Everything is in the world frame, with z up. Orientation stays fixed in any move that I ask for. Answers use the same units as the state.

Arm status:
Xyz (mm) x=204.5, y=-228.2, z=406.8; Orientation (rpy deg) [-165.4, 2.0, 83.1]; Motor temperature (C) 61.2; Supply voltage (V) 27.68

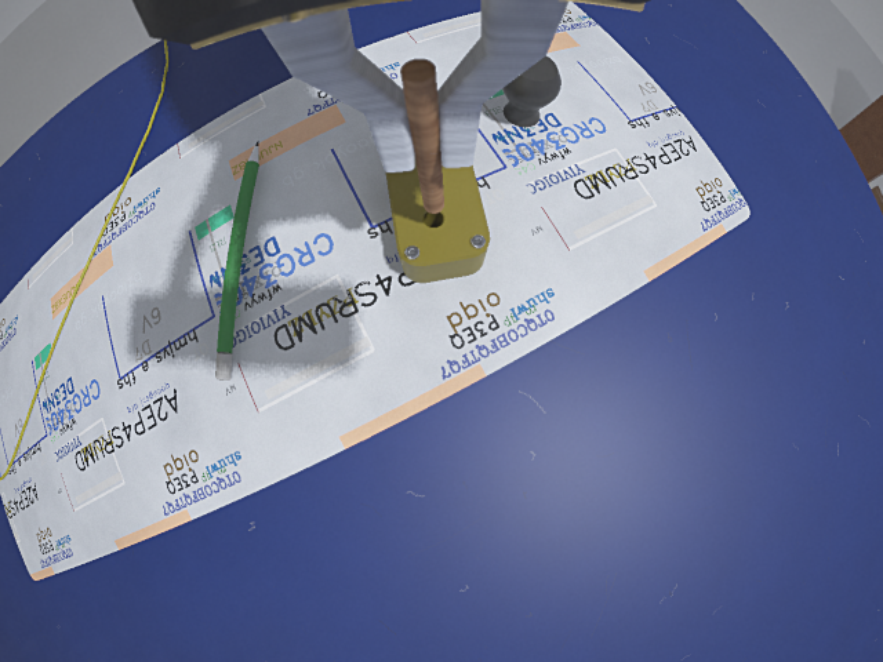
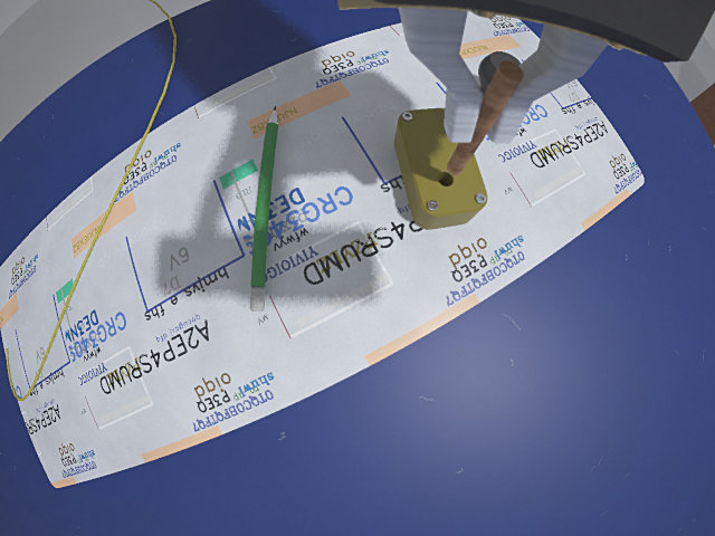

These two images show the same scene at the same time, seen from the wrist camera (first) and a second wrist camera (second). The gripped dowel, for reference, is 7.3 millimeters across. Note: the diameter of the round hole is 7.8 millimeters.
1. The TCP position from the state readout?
x=204.5, y=-228.2, z=406.8

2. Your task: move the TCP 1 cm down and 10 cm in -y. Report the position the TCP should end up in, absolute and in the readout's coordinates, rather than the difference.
x=204.5, y=-328.2, z=396.8

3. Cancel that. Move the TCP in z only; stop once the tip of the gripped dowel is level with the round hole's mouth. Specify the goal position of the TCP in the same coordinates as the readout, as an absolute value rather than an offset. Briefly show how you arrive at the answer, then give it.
Now at x=204.5, y=-228.2, z=406.8
Move by x=0.0, y=0.0, z=-14.1
x: 204.5 + 0.0 = 204.5
y: -228.2 + 0.0 = -228.2
z: 406.8 - 14.1 = 392.7
So: x=204.5, y=-228.2, z=392.7
